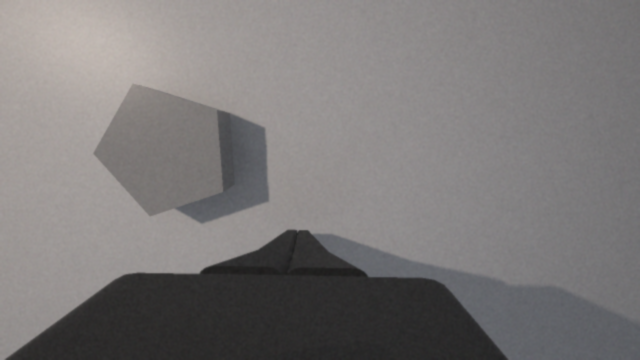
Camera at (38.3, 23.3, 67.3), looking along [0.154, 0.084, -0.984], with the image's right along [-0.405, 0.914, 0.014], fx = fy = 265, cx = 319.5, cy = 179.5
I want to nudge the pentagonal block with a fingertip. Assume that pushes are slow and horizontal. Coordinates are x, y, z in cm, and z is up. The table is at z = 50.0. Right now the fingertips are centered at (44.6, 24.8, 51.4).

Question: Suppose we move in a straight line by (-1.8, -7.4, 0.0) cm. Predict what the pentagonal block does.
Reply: It slides along with almost no turn.

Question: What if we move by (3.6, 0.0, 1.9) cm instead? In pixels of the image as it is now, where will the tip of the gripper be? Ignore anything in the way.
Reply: (271, 301)

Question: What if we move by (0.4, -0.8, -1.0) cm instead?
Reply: (285, 229)

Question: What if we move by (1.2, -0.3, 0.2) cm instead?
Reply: (286, 251)

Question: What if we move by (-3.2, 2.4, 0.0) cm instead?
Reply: (352, 205)
